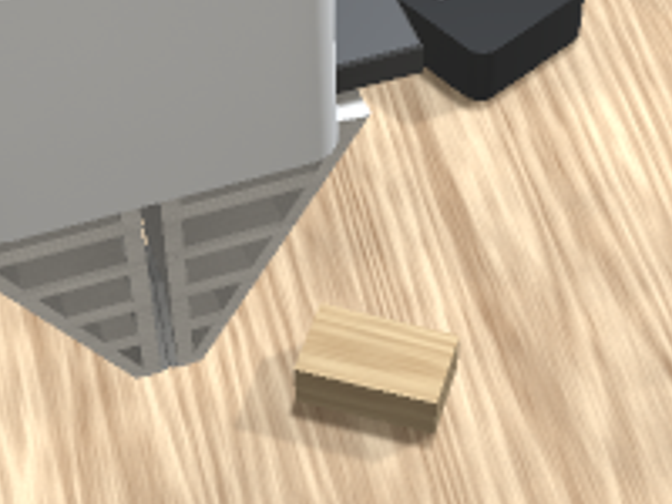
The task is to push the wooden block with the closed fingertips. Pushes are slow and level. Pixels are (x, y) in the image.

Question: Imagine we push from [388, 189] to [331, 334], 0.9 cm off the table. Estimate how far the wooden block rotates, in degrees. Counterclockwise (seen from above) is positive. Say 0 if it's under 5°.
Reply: 27
